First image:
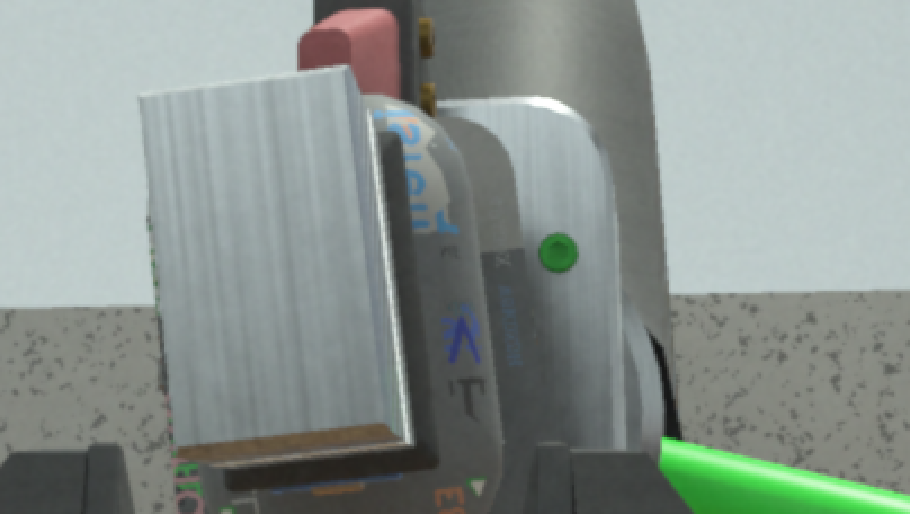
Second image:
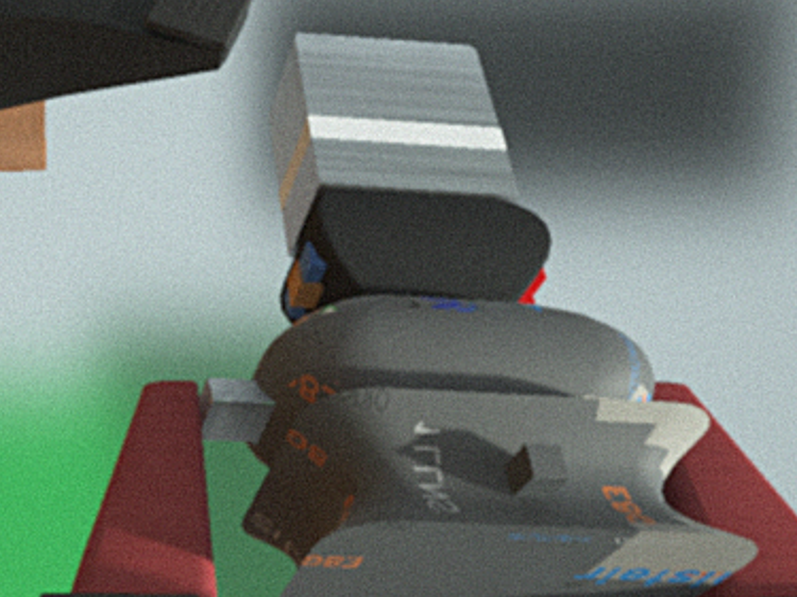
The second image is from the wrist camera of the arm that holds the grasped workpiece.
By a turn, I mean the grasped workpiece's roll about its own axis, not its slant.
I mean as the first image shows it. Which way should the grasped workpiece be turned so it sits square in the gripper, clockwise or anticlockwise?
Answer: Clockwise
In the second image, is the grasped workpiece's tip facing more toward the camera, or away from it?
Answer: Away
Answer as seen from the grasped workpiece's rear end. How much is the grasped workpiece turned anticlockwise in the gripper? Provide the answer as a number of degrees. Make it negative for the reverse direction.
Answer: -5.4
